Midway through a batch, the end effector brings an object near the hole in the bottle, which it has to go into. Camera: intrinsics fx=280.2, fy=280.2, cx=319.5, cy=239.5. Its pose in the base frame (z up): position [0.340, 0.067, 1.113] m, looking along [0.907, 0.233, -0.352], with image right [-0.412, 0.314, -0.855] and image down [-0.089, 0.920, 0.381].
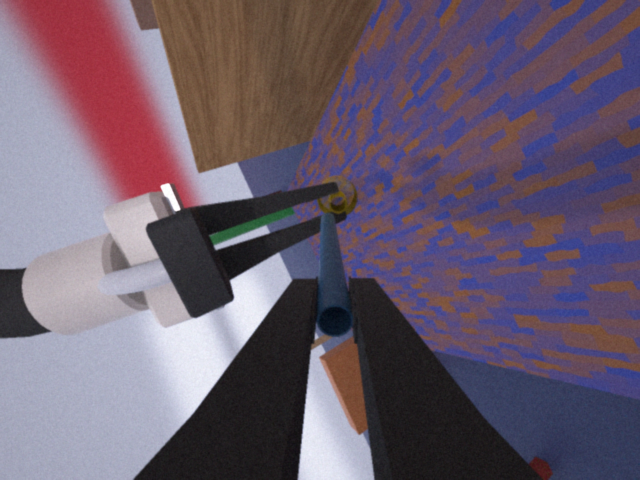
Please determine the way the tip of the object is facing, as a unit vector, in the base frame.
[0.89, -0.03, -0.45]
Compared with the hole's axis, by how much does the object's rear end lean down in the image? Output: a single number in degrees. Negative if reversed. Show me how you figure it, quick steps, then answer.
Tip at x=327, y=219
50 mm back along its center line: x=329, y=241
If it were straight, that would be at x=326, y=238
The difference has a component of 2.2 px down in the image
At about 1.98 px/mm, that's 2.2 / 1.98 = 1.1 mm
Its rear end leans asin(1.1 / 50) = 1° that way, so its tip points up in the image
=> 1
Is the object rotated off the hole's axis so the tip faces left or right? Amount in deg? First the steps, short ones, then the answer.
Tip at x=327, y=219
50 mm back along its center line: x=329, y=241
If it were straight, that would be at x=326, y=238
The difference has a component of 2.9 px right
At about 2.05 px/mm, that's 2.9 / 2.05 = 1.4 mm
Its rear end leans asin(1.4 / 50) = 2° that way, so its tip points left
=> left, 2 degrees
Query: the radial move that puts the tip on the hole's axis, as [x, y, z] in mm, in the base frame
[-4.5, -7.2, -8.3]
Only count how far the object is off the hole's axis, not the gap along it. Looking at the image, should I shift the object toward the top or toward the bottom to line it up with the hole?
Shift it toward the top of the image.
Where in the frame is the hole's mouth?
x=338, y=204
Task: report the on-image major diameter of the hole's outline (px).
15 px
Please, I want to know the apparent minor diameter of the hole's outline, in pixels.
15 px
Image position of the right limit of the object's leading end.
x=334, y=219
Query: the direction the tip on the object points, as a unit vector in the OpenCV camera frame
[0.01, -0.28, 0.96]
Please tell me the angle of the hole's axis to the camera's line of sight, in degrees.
8 degrees
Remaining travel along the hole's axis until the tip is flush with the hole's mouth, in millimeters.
Can't tell exactly from nearly end-on: probably 0 to 18 mm. A look from the side would settle it.
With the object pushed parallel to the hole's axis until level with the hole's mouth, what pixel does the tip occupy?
x=327, y=218
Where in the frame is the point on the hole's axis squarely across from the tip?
x=338, y=204
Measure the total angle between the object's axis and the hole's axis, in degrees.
2 degrees
